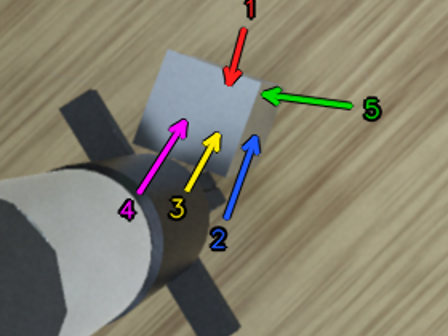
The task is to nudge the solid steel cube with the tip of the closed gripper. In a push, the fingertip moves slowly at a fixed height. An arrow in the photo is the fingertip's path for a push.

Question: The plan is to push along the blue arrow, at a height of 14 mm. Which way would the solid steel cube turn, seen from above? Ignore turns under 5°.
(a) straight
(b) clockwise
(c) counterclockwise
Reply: c

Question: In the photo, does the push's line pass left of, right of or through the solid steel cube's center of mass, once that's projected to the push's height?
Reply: Right of it

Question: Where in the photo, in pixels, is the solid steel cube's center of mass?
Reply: (216, 113)

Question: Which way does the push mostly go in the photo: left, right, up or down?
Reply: up

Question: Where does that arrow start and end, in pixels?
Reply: From (226, 217) to (255, 138)
